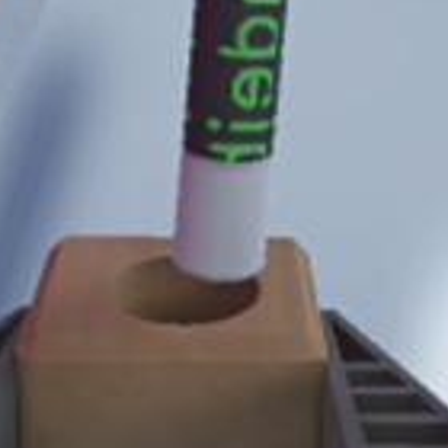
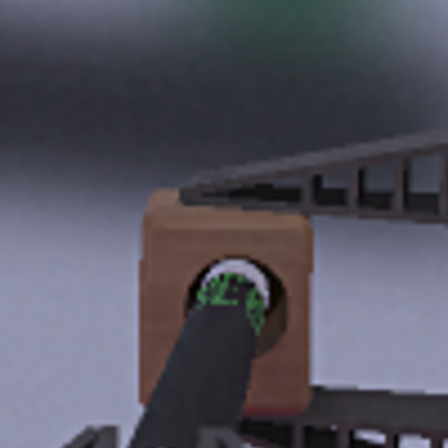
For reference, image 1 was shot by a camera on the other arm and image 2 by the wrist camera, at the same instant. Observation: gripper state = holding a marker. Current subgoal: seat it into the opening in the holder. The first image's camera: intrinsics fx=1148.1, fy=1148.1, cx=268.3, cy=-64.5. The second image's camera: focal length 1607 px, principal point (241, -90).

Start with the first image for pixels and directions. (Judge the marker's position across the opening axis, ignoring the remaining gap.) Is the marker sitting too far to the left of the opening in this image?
No

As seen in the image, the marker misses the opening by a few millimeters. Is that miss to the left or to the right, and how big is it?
To the right, 3.8 mm

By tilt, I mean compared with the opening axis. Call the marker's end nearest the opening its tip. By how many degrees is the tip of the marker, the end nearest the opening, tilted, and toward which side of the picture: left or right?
4° to the left

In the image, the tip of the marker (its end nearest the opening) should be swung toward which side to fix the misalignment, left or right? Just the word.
right

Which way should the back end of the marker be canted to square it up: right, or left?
It should be canted left.

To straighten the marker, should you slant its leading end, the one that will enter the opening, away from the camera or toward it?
away

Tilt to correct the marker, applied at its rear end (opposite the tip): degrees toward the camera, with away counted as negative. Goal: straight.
3°

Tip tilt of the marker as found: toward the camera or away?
As found, the tip is tilted 3° toward the camera.
